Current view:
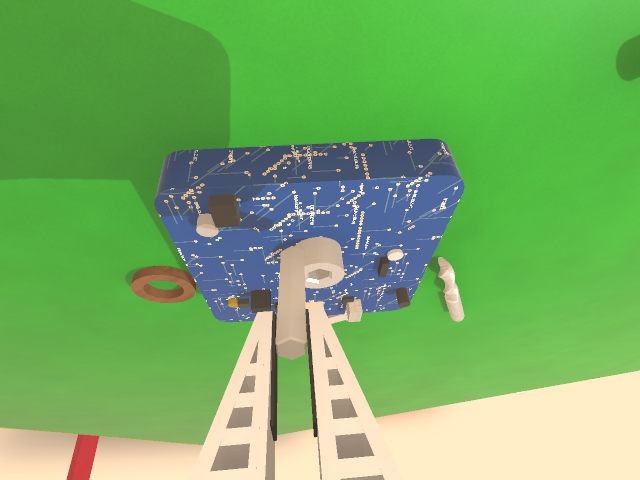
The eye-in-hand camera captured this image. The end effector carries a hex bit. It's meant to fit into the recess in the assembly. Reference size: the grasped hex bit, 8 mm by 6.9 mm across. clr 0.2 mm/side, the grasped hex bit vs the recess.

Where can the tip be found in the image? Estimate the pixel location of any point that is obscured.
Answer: [292, 255]
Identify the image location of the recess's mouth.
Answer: [318, 276]
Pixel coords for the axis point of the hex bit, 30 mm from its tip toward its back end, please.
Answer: [291, 328]
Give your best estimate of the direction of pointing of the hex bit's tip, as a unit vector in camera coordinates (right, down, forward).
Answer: [-0.05, -0.55, 0.84]
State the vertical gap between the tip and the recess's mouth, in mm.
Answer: 2.3 mm
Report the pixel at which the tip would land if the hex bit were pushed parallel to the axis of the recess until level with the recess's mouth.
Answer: [292, 249]
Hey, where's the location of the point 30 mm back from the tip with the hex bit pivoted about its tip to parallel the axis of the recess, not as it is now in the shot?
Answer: [297, 352]
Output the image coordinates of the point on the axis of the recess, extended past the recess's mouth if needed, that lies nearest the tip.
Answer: [319, 282]
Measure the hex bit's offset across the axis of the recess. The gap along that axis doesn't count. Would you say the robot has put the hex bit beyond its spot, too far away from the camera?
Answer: No
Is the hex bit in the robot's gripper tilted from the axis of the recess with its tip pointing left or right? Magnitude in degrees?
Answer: right, 1 deg
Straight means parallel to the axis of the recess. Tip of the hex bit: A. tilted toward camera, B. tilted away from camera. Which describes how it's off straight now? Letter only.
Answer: B
